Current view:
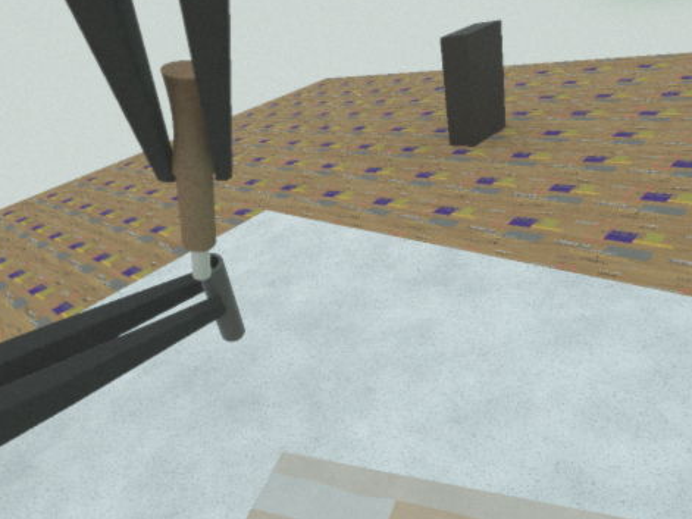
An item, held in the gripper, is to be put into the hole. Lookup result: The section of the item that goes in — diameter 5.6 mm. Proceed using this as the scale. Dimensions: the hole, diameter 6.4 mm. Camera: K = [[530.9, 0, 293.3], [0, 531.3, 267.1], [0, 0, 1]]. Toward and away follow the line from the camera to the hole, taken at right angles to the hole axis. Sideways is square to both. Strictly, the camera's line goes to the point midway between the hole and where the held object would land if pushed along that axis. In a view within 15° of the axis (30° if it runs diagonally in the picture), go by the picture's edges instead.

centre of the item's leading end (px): [201, 274]
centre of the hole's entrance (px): [209, 262]
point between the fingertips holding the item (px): [196, 174]
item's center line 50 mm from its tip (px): [190, 122]
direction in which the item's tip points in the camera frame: [-0.05, 0.77, 0.64]
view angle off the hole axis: 44°
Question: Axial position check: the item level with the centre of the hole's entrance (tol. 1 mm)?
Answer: yes
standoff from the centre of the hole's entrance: 0.7 mm
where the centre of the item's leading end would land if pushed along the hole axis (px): [202, 276]
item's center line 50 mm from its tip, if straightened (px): [151, 140]
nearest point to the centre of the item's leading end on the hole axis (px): [208, 261]
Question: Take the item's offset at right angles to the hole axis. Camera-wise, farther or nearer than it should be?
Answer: Nearer
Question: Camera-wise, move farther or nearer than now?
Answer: Farther
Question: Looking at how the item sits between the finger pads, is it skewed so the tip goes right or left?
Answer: left
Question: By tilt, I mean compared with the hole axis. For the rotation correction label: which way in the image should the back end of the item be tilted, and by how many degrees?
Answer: Left, 12°
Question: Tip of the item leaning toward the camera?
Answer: Yes
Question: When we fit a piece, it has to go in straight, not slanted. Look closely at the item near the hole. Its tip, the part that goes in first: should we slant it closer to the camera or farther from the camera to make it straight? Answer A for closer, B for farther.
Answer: B
